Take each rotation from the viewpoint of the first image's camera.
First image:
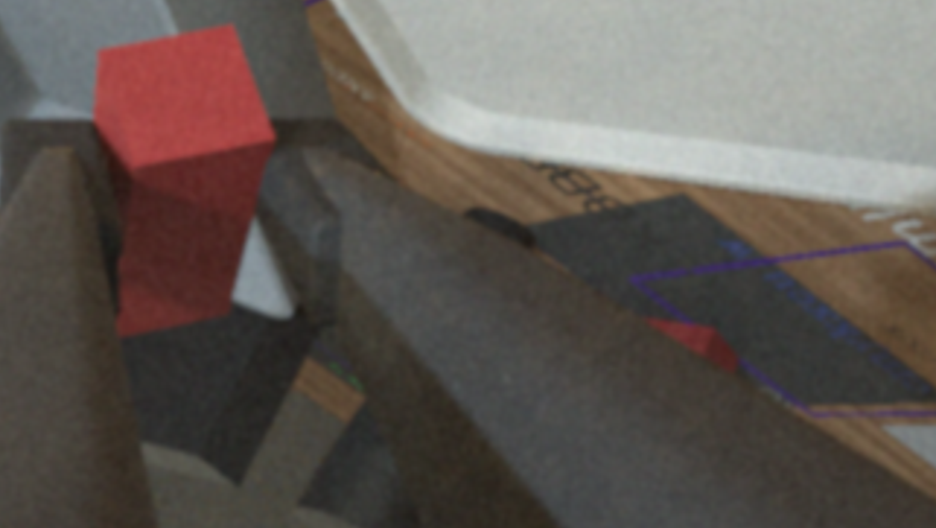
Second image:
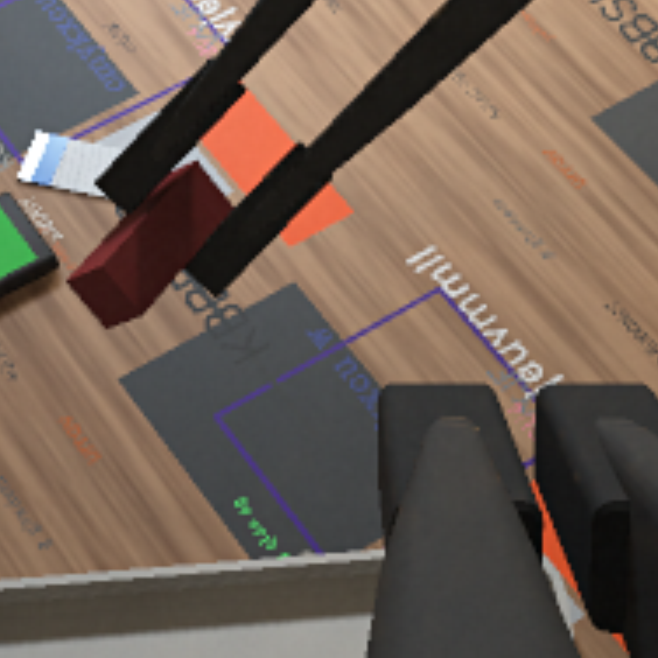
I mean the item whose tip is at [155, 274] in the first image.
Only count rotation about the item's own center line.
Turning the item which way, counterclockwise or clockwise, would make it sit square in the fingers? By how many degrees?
13° clockwise
